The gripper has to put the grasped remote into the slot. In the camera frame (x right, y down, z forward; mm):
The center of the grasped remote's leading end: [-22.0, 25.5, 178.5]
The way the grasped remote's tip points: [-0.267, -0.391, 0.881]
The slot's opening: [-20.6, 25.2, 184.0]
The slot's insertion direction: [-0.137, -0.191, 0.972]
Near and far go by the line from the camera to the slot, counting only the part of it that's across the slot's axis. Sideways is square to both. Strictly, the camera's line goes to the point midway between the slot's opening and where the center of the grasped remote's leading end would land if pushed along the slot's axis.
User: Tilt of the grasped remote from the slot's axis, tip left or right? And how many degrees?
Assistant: 7° left

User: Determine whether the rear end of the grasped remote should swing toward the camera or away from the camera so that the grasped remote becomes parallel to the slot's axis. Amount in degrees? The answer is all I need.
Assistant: 13° toward

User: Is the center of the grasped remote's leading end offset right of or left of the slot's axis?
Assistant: Left

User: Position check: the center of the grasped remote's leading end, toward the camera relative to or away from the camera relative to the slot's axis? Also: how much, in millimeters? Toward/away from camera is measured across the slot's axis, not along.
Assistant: 0.9 mm toward
